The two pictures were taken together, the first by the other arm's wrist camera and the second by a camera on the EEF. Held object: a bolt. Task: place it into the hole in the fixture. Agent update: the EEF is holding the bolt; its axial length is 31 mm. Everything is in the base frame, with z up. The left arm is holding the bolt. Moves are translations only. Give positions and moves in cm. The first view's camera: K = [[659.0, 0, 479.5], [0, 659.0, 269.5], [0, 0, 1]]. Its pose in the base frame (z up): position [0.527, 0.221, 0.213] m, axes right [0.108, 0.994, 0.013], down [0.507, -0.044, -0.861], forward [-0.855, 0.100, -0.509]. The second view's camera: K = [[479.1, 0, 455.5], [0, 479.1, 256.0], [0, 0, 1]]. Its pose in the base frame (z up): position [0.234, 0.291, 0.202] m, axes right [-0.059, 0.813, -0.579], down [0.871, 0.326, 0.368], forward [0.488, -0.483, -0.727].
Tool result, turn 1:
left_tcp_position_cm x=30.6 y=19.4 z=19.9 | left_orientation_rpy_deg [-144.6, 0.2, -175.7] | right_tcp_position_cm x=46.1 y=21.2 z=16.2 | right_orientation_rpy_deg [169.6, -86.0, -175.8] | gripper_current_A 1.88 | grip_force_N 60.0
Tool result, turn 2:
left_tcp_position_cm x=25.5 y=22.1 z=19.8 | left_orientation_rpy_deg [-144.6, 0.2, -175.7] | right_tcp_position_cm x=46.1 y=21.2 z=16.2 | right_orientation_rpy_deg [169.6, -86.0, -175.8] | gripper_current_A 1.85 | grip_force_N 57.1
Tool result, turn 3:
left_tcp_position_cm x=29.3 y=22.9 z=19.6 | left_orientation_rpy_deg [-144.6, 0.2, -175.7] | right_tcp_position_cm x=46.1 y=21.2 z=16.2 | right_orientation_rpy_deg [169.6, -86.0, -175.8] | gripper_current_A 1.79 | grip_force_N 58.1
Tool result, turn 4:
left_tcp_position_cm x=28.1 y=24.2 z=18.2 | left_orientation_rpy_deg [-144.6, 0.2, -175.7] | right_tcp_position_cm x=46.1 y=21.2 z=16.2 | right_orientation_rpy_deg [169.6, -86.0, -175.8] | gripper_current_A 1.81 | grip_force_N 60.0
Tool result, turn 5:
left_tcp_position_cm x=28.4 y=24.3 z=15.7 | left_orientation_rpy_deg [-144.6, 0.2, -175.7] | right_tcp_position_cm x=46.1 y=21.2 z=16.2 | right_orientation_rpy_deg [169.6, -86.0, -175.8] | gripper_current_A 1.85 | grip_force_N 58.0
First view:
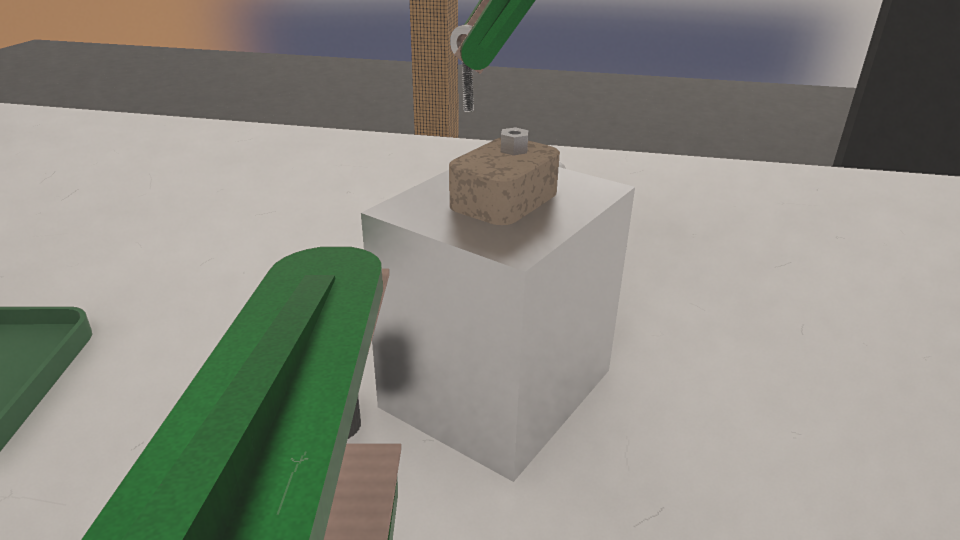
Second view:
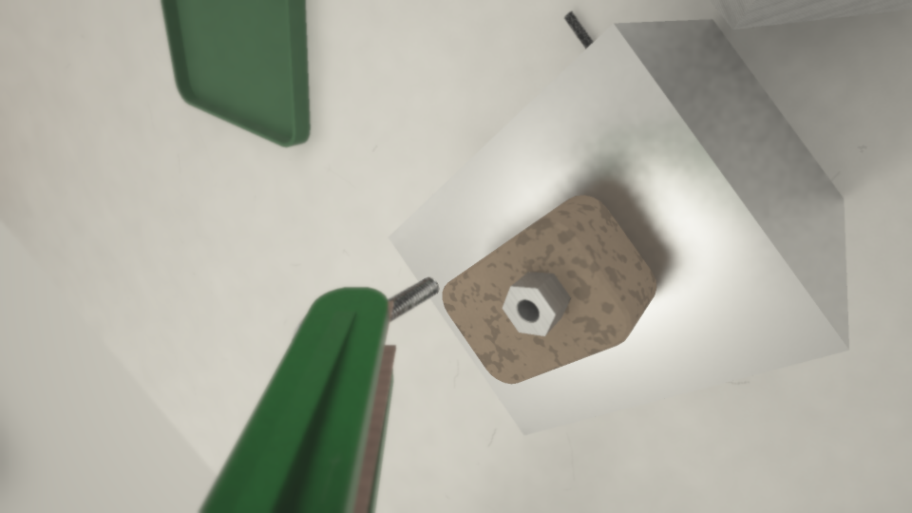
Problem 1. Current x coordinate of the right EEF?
46.1
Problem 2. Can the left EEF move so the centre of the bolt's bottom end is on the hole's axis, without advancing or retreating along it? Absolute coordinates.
x=28.6 y=26.0 z=15.7
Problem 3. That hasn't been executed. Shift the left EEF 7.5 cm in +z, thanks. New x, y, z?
x=28.4 y=24.3 z=23.2
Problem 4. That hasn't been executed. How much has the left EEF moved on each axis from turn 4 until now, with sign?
x=0.3 y=0.1 z=-2.5
